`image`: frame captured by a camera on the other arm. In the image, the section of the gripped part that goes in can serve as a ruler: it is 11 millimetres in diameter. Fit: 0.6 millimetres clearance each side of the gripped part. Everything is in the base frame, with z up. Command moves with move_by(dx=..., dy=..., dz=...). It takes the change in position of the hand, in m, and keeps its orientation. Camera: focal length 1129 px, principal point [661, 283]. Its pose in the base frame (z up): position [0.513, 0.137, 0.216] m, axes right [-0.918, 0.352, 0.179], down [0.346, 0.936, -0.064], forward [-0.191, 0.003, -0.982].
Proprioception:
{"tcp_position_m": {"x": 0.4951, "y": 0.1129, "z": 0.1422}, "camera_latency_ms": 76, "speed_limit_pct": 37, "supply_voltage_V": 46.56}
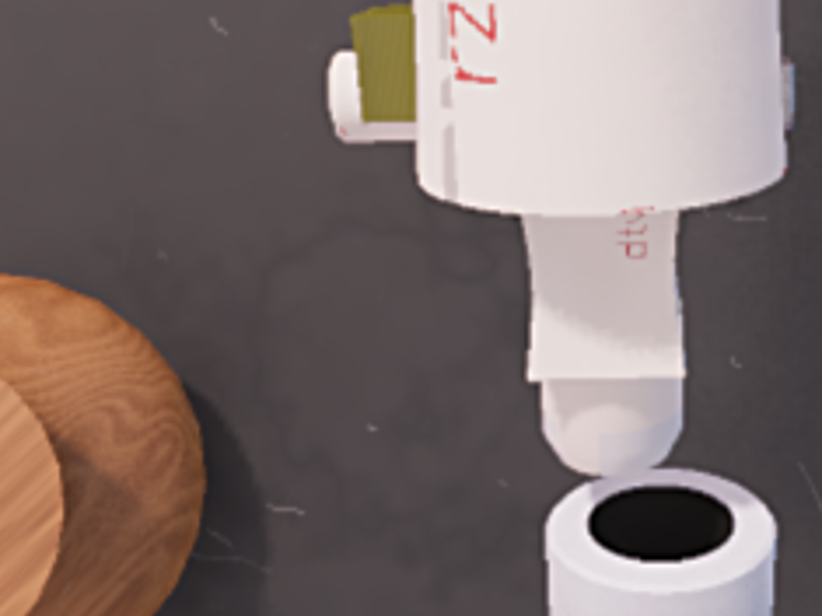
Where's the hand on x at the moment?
0.4951 m
